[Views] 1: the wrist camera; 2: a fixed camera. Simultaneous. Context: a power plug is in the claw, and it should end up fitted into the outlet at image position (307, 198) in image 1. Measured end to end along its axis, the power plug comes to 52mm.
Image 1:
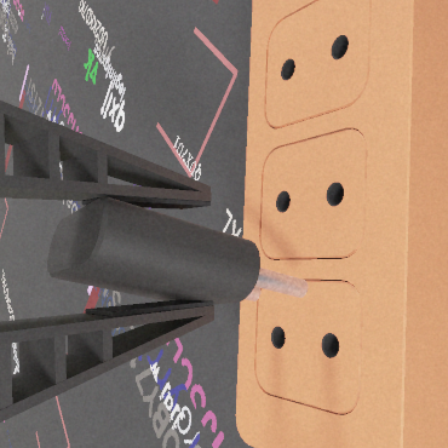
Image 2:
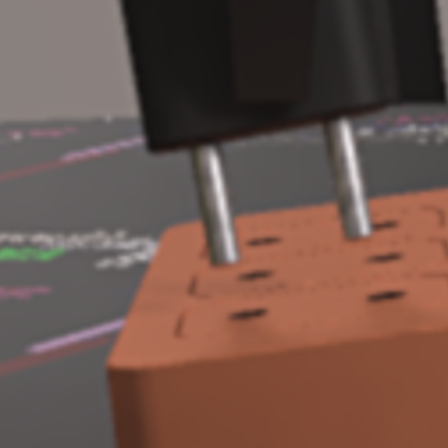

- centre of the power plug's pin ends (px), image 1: (278, 291)
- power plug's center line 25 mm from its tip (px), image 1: (189, 268)
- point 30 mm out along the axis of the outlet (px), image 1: (206, 180)
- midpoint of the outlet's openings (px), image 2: (320, 266)
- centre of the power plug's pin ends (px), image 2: (293, 253)
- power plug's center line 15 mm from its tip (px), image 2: (274, 149)
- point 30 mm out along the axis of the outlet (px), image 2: (296, 67)
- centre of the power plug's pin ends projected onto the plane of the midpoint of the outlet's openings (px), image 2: (298, 294)
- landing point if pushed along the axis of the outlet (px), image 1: (296, 292)
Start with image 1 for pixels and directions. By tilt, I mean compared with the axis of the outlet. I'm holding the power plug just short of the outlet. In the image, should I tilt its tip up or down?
Up
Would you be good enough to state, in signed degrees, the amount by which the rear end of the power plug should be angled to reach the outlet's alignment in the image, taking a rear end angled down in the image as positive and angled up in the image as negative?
+10°
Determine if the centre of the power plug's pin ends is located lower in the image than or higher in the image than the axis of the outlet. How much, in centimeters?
2.38 cm lower
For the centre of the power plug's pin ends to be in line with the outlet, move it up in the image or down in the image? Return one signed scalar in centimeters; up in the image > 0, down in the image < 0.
2.38
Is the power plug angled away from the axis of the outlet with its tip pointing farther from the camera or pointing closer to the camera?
closer
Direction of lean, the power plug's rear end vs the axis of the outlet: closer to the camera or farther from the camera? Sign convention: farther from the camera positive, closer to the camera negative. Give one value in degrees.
5
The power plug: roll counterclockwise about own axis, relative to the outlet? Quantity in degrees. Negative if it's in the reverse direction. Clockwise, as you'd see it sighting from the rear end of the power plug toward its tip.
5
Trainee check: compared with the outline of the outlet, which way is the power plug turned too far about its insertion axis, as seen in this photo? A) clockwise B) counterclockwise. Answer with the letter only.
B
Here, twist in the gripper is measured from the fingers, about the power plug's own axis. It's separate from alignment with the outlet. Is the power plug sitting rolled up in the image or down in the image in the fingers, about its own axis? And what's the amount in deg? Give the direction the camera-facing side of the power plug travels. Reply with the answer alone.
6 degrees up
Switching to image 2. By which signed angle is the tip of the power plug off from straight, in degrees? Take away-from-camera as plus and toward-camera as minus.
-10°
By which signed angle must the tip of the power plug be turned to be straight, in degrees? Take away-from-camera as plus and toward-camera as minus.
+10°
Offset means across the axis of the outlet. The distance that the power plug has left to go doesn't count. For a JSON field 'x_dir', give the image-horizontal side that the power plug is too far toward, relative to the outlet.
left
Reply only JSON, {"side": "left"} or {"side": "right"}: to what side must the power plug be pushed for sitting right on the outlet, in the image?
{"side": "right"}
